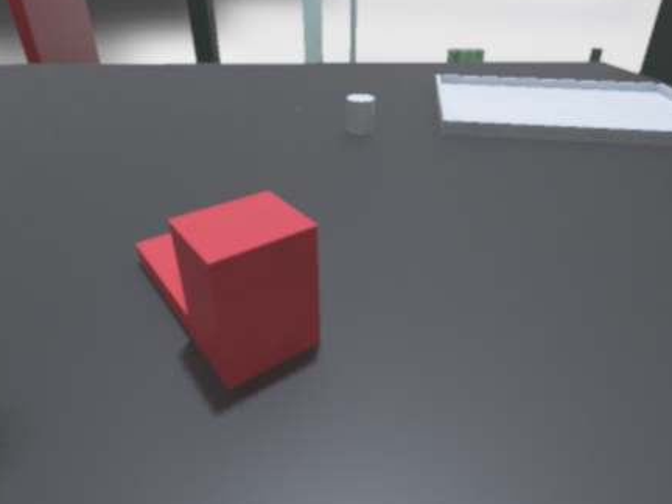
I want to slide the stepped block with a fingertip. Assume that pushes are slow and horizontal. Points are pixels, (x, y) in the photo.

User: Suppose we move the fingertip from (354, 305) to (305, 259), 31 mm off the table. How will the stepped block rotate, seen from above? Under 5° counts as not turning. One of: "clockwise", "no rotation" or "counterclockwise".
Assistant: counterclockwise
